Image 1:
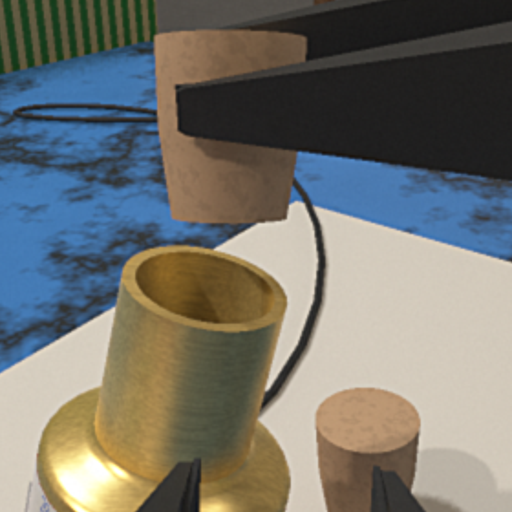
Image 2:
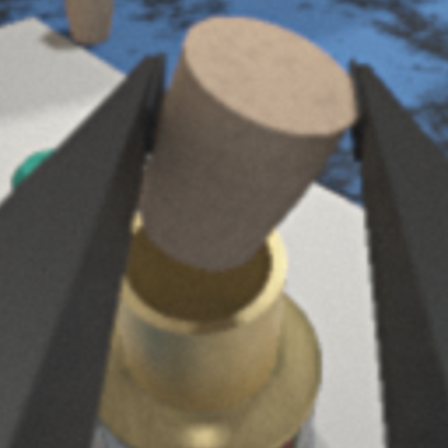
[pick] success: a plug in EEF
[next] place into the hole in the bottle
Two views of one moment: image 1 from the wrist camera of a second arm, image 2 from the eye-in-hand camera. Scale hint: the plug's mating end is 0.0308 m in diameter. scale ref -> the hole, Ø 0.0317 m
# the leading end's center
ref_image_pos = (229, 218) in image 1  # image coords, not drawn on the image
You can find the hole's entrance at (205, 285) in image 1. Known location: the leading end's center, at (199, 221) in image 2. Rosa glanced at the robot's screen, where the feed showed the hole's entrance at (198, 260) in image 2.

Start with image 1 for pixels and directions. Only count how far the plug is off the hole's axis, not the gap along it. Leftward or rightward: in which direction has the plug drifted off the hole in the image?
Rightward
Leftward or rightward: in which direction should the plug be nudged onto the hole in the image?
Leftward
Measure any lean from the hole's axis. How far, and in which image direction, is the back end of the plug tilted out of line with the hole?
12° to the left
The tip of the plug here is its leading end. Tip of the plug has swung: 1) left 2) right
2
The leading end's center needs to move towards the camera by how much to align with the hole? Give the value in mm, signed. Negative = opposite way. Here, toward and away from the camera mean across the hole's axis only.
0.9
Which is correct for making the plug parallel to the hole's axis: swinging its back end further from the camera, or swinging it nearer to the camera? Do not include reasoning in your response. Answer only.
nearer
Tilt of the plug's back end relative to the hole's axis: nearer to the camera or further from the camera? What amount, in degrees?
18° further
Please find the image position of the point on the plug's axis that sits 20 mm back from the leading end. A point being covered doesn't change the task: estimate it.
(230, 125)
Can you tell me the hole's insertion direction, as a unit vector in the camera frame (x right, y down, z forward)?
[-0.21, 0.91, 0.36]
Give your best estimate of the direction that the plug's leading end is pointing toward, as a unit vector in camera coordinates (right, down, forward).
[-0.01, 1.00, 0.05]
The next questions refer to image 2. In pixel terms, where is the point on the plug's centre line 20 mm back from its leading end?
(235, 149)
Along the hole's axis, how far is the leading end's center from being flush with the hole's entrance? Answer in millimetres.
16.8 mm
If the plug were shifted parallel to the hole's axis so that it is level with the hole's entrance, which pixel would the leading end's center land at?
(200, 267)
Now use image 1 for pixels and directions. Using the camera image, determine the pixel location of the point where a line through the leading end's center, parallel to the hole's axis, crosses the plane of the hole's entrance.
(214, 285)
